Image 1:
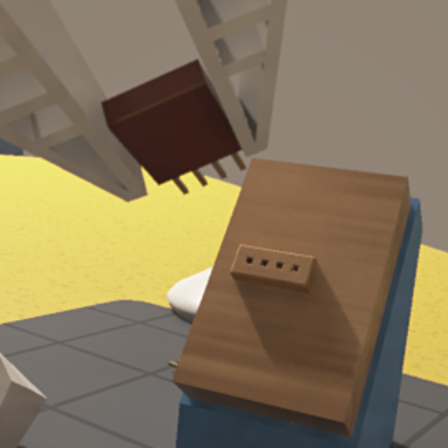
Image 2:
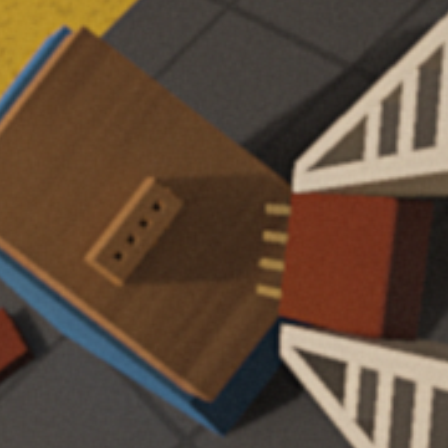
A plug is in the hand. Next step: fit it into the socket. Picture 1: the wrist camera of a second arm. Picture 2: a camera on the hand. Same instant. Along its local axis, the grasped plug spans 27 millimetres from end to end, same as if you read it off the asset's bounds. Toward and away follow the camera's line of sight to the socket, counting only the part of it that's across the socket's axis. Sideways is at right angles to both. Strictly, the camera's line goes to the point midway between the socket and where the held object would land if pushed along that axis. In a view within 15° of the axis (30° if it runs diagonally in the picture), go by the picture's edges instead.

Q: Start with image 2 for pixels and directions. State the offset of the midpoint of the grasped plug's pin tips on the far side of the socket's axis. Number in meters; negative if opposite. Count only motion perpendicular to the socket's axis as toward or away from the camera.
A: +0.0035
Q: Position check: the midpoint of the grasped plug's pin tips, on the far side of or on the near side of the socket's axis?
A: Far side
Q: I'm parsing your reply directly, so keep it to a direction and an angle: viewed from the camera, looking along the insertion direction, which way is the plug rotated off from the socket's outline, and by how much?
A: counterclockwise 33°
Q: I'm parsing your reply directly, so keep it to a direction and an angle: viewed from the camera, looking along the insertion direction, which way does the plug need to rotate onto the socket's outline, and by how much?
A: clockwise 33°
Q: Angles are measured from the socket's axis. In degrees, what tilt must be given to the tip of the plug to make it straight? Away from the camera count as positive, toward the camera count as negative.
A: +5°
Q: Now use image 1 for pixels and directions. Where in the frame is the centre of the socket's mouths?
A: (272, 264)
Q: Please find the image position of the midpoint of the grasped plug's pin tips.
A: (214, 179)
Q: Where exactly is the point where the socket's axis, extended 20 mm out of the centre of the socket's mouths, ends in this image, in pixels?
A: (249, 217)
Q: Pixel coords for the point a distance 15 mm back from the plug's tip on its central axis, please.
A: (182, 135)
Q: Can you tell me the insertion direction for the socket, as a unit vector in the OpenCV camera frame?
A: [0.24, 0.46, 0.85]
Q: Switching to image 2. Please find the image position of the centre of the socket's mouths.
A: (138, 231)
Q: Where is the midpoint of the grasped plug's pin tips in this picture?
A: (265, 249)
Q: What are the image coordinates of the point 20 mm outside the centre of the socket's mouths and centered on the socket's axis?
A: (182, 231)
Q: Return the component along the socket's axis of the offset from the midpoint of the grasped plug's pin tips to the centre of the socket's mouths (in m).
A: 0.0397
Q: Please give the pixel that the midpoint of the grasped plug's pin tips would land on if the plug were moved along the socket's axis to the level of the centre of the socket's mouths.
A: (159, 245)
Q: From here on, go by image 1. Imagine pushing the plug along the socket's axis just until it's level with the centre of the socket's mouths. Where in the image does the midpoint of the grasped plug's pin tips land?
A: (267, 281)
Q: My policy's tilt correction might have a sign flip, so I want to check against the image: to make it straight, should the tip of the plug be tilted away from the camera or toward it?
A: The tip should be tilted toward the camera.
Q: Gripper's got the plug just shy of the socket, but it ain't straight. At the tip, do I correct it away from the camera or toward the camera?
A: Toward
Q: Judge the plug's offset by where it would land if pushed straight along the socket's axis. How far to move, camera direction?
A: 3.4 mm away from the camera.
